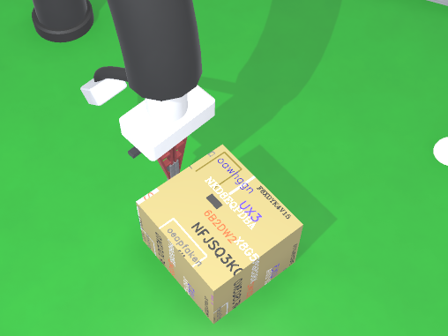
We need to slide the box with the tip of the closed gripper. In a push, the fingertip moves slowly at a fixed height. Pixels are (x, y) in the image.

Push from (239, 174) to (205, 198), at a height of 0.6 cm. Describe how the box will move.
It slides, and turns counterclockwise by about 25° (seen from above).
